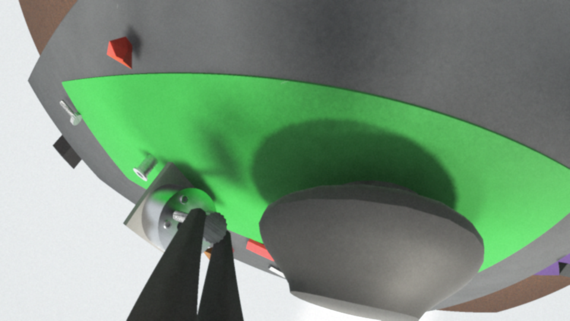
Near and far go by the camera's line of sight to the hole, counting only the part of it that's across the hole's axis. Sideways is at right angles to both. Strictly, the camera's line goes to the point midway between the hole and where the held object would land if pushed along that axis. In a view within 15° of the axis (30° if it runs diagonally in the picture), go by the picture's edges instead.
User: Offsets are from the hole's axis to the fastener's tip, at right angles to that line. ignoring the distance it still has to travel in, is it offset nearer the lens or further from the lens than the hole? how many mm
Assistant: nearer the lens, 9 mm
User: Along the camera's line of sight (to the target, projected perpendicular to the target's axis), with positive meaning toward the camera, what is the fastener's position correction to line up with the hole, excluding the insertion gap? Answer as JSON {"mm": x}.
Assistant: {"mm": -9}
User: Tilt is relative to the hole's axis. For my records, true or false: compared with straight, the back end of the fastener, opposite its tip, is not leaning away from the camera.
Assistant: True
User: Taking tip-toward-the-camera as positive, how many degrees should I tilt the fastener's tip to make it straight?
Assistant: 6 degrees
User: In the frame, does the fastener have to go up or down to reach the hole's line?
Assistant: It has to go down in the frame.
